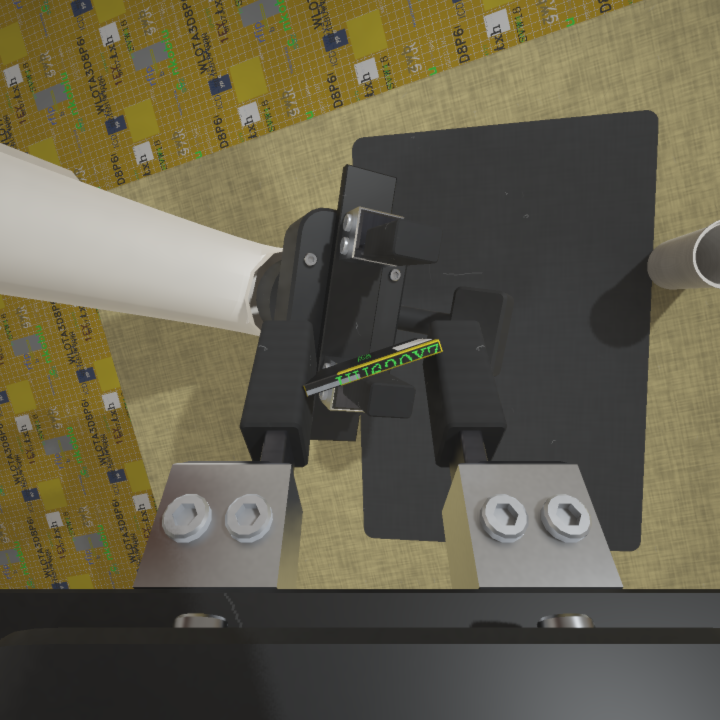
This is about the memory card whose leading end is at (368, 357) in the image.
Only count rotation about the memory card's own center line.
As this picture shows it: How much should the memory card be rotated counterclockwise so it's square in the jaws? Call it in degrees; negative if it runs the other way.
-19
